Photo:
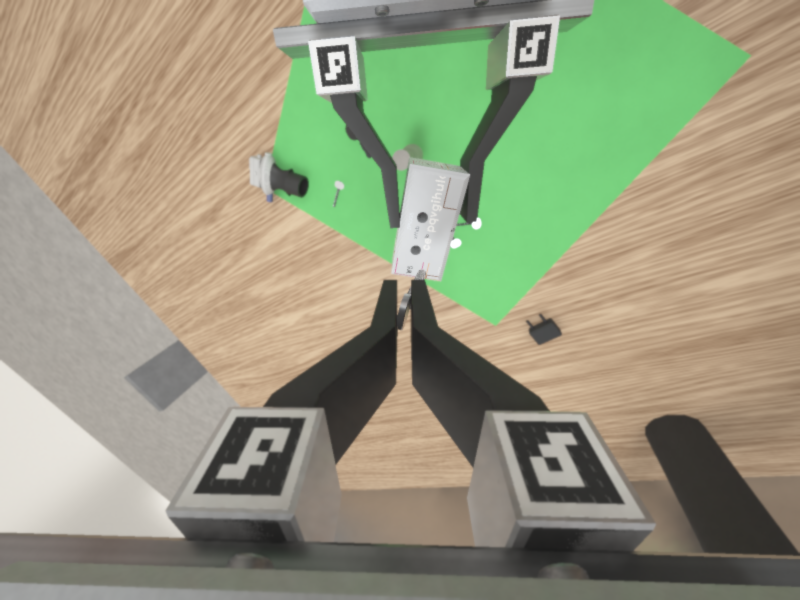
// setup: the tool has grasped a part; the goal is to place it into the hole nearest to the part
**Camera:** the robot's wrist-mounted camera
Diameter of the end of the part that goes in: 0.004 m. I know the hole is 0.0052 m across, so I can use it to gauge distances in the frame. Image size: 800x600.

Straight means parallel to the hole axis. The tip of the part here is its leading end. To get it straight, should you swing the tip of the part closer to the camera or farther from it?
closer
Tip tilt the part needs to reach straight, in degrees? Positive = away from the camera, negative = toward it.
-2.9°
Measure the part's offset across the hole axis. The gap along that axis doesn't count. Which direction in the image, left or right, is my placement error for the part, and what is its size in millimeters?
Right, 2 mm
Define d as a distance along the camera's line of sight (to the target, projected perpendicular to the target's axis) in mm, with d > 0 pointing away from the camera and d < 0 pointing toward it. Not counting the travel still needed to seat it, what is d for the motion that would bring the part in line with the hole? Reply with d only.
-2
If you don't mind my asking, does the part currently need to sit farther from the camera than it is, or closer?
closer
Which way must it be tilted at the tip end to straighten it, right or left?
left
